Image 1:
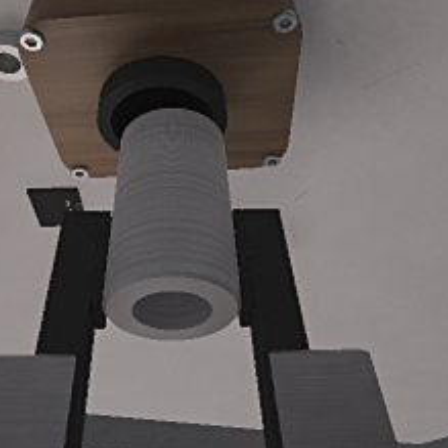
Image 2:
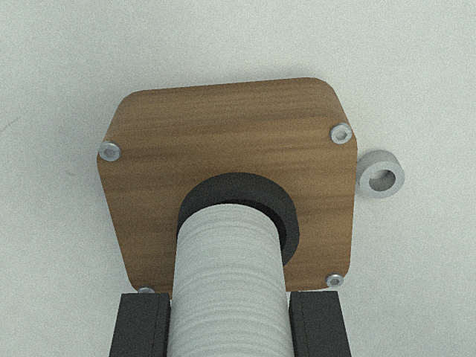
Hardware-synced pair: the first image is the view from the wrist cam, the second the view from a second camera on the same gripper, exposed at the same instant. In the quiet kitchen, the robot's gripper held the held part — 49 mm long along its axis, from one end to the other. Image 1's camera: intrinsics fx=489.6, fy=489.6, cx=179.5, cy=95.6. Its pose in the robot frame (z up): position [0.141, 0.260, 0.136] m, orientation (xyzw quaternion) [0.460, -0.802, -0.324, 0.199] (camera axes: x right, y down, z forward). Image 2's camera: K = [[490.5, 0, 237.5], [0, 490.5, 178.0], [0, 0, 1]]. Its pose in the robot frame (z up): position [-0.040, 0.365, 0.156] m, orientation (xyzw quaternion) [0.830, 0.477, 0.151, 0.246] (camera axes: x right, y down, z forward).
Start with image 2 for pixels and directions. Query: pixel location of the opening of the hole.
(237, 238)
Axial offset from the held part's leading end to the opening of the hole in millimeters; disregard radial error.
5.8 mm
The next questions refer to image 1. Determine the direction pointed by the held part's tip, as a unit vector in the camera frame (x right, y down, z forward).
[-0.01, -0.64, 0.77]
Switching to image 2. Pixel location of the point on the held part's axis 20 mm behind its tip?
(229, 295)
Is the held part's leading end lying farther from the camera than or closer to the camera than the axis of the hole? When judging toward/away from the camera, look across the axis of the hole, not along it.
closer
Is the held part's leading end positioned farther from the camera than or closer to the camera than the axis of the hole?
closer
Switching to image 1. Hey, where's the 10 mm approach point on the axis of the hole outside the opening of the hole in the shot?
(162, 150)
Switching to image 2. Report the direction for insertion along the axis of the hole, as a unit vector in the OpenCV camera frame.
[-0.02, -0.55, 0.83]
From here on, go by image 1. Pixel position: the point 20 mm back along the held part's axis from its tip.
(172, 201)
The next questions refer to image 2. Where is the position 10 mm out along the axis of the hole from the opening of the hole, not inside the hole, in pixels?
(238, 260)
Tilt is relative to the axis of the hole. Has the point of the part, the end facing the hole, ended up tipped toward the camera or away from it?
Toward the camera
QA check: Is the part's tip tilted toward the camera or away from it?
The tip is tilted 5° toward the camera.
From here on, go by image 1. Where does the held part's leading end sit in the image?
(172, 146)
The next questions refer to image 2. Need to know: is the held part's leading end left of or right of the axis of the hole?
left
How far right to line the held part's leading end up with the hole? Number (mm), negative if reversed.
3.0
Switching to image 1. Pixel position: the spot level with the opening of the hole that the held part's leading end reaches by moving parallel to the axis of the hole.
(172, 131)
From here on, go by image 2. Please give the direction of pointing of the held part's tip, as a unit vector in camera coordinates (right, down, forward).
[-0.03, -0.62, 0.78]
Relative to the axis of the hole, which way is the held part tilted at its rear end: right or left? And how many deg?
1° right
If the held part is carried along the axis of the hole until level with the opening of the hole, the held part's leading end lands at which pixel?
(228, 229)
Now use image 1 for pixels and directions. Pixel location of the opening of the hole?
(162, 123)
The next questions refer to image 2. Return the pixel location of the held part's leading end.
(228, 241)
